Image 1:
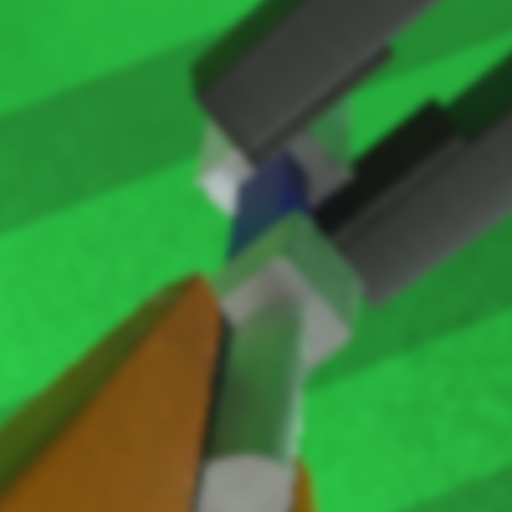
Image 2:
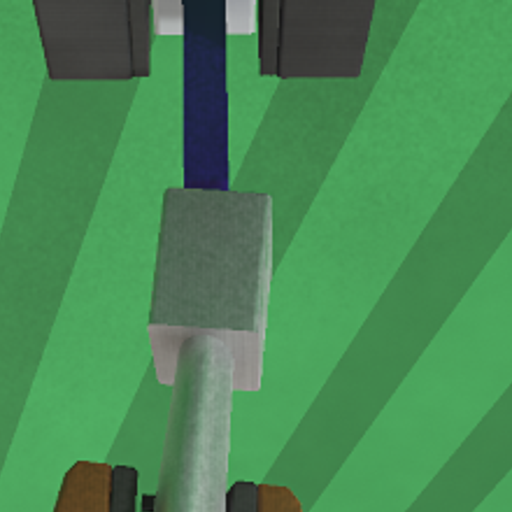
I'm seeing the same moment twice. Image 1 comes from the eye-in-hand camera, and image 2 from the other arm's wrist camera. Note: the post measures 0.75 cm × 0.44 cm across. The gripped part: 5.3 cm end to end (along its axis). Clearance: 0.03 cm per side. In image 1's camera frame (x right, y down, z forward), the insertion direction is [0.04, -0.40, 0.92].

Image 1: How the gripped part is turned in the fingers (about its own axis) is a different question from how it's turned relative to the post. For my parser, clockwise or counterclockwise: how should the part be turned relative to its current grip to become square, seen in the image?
clockwise

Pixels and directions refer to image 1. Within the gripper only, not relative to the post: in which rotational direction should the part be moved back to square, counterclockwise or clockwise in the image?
Clockwise
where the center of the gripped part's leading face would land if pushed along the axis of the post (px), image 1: (282, 270)
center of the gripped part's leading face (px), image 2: (220, 226)
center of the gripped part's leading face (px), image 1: (281, 284)

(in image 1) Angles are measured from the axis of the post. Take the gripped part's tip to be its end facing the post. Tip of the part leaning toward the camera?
No
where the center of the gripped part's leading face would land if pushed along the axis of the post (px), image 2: (220, 195)
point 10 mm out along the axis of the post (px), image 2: (207, 292)
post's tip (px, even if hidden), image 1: (264, 268)
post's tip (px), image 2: (206, 202)

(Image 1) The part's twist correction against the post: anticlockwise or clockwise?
The twist correction is clockwise.

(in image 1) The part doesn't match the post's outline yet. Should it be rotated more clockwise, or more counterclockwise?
It should be rotated more clockwise.

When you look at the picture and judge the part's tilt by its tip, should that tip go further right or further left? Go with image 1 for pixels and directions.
The tip should go further left.

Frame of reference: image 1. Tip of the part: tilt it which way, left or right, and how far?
5° to the left

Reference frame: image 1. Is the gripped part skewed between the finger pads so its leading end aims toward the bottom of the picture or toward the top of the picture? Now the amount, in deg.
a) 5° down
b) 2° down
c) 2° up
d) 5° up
b
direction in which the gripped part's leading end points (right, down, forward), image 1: [0.13, -0.33, 0.93]
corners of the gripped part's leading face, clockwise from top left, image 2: (163, 184), (273, 192), (272, 263), (173, 256)

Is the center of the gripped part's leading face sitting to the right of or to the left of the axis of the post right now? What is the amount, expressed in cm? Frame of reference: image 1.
right, 0.18 cm
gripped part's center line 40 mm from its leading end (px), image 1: (223, 456)
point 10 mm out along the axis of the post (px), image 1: (260, 309)

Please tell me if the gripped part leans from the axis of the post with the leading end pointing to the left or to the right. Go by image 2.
right

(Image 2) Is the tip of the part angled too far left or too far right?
Too far right
